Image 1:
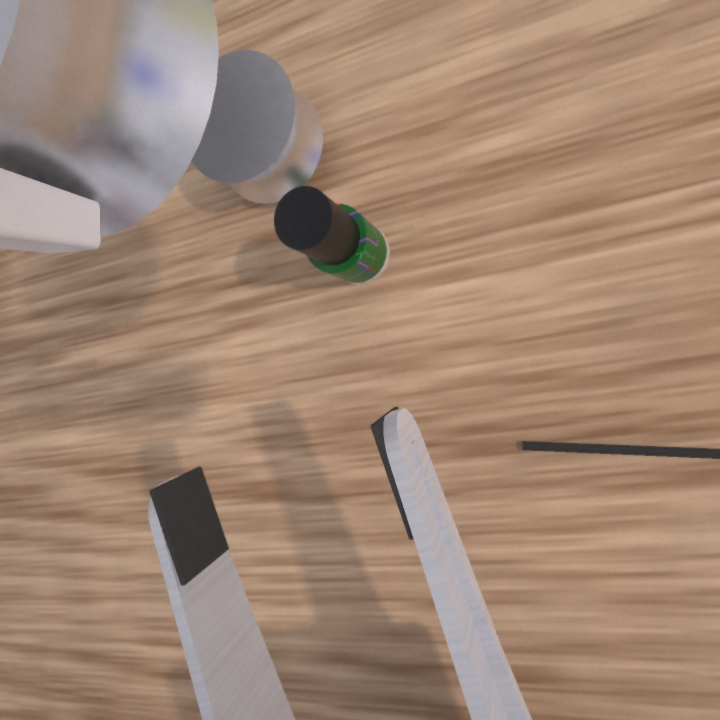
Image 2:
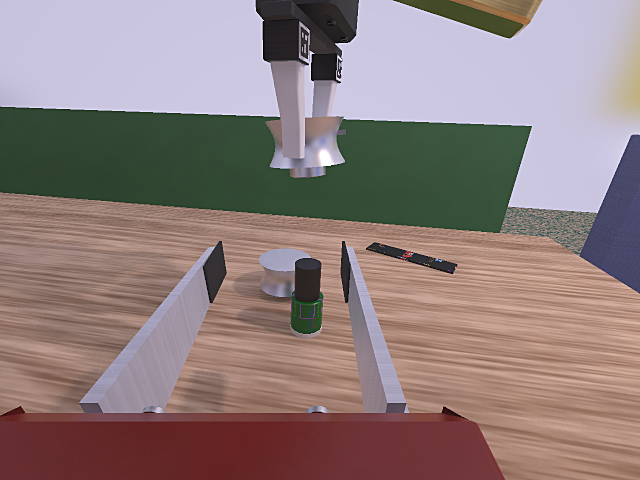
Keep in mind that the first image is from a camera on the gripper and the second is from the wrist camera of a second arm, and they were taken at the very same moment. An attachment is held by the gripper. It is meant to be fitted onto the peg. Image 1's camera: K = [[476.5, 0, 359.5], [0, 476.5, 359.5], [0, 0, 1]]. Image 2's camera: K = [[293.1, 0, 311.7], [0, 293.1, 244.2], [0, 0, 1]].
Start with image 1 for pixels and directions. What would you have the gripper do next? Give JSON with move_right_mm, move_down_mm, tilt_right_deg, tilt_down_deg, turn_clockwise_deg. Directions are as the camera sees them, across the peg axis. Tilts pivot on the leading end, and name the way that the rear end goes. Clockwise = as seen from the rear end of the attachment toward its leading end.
{"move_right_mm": 3.6, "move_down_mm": 3.8, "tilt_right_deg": 6, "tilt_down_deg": 0, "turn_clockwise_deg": 0}
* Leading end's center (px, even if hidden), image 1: (137, 107)
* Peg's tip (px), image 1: (302, 218)
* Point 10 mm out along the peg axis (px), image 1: (289, 209)
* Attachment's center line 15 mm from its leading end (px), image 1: (65, 67)
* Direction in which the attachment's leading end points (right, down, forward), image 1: [0.40, -0.02, 0.91]
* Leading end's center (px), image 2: (308, 174)
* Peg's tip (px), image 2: (308, 263)
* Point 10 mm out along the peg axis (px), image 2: (308, 252)
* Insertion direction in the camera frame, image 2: [-0.03, 0.92, 0.39]
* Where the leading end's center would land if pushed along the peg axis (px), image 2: (305, 260)
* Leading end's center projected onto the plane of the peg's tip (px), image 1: (292, 207)
